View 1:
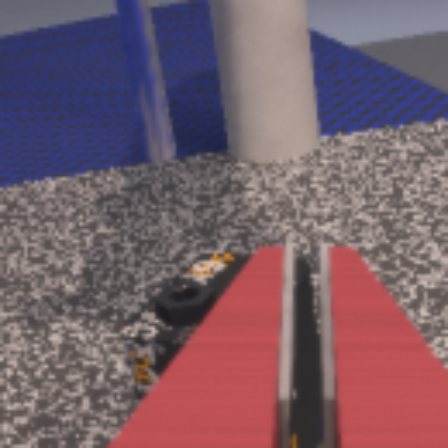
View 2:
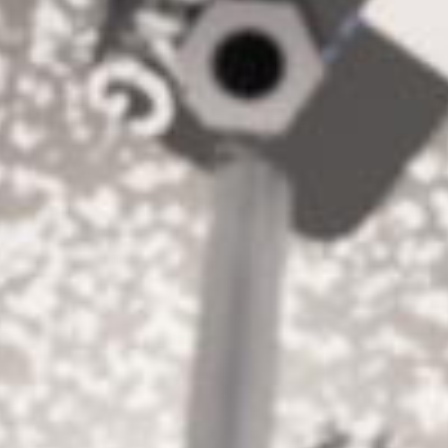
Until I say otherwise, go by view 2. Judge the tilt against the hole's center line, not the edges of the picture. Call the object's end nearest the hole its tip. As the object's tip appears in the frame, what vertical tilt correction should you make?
Tip tilted down

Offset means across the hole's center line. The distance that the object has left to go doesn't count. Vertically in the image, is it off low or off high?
Low

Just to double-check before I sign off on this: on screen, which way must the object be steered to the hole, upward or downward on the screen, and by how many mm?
Upward, 4 mm

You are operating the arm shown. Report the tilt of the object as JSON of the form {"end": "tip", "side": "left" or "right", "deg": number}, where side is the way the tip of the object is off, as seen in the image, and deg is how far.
{"end": "tip", "side": "right", "deg": 3}

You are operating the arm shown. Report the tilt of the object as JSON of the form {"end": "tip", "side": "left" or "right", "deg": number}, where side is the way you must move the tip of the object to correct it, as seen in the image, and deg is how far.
{"end": "tip", "side": "left", "deg": 3}
